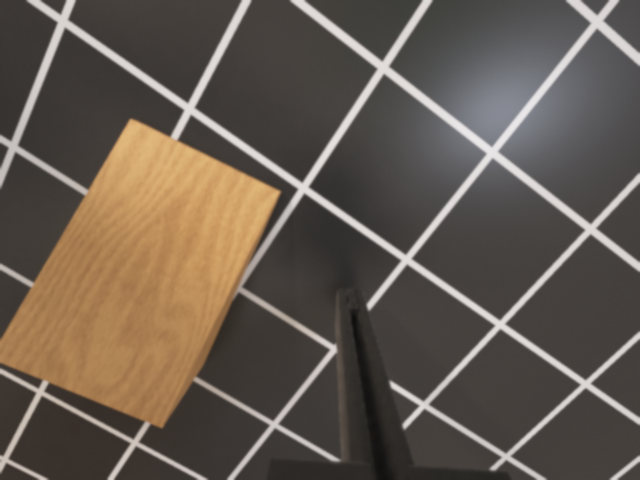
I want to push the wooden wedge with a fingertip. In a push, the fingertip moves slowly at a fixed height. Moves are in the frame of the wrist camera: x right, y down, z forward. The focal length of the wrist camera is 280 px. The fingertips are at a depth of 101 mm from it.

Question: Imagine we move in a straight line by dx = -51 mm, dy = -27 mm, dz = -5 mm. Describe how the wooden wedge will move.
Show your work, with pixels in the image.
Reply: The push goes from (348, 308) to (202, 233).
In the image, it goes mostly left.
The center of mass is at (147, 290). Projected to the push's height, it's at (151, 287).
The push's line passes above the center of mass.
Pushing left, above the center of mass, turns it counterclockwise.
Answer: It slides, and turns counterclockwise by about 25° (seen from above).
